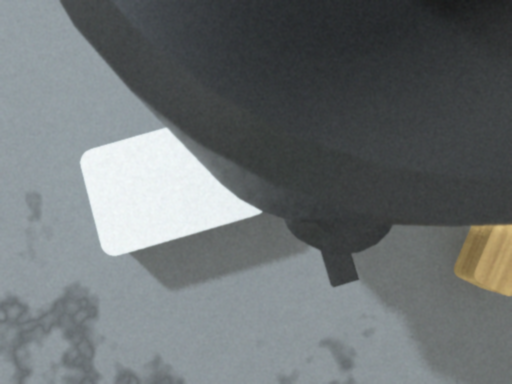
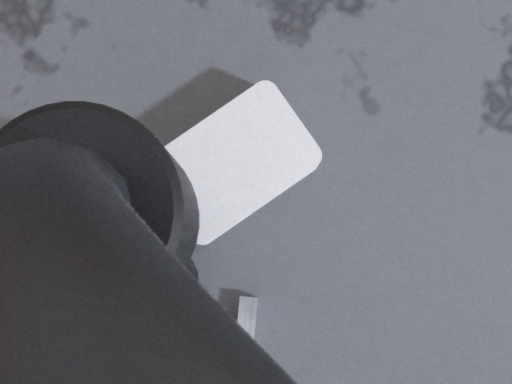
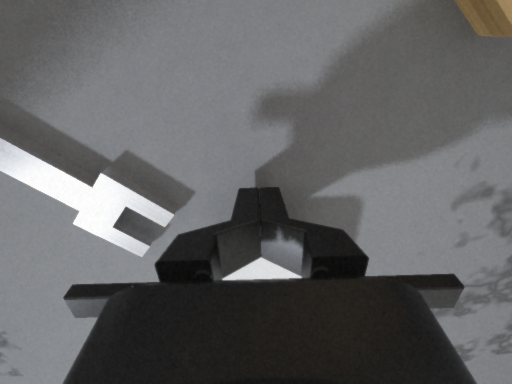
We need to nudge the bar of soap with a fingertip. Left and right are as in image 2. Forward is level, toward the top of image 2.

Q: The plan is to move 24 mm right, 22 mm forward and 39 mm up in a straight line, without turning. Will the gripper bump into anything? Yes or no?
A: Yes
